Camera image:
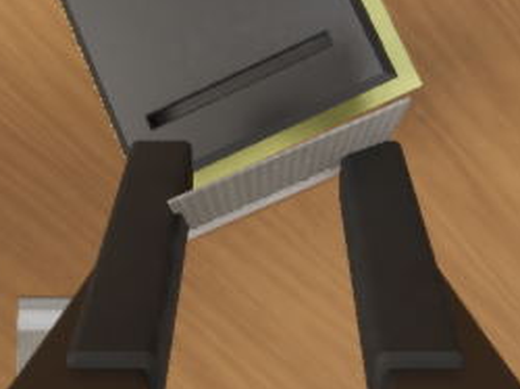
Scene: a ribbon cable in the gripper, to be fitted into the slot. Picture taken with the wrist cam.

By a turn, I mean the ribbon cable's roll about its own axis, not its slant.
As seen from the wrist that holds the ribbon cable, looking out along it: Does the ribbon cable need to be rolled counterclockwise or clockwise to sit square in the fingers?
clockwise
